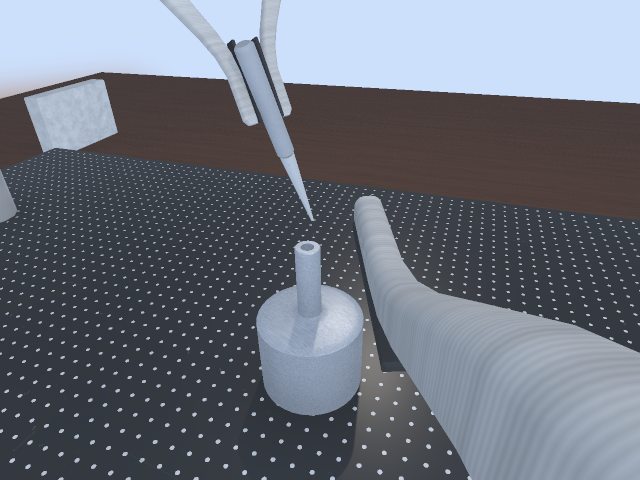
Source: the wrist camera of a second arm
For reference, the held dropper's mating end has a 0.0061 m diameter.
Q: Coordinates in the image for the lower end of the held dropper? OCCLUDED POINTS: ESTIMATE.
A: (312, 220)
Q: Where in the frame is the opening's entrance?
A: (307, 247)
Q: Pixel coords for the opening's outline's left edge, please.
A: (300, 247)
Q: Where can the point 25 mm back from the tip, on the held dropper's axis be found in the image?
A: (296, 180)
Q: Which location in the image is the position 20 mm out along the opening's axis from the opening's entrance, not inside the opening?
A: (306, 211)
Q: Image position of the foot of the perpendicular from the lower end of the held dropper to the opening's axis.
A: (306, 218)
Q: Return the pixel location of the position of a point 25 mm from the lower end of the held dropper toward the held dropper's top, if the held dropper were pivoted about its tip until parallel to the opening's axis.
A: (311, 170)
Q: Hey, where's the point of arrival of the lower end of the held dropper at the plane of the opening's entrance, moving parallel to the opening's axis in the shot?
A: (313, 249)
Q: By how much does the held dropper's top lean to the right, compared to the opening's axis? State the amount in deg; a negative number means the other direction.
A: -14
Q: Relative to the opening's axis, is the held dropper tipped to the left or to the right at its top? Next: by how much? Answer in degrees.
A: left, 14°
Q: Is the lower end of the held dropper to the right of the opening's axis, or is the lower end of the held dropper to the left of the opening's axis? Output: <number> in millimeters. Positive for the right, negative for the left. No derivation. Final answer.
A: +2.9
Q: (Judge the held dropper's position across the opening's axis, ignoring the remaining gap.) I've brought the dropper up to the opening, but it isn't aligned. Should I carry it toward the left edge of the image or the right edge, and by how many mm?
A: The left edge, 2.9 mm
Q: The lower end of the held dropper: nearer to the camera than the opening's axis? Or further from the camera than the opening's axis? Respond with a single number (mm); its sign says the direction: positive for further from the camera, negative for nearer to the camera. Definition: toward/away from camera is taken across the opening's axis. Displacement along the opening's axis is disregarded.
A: -2.0
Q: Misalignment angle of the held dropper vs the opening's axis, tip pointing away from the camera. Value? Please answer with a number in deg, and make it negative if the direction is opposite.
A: +16
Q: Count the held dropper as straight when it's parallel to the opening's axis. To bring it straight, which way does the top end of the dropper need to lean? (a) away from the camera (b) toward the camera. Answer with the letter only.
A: a
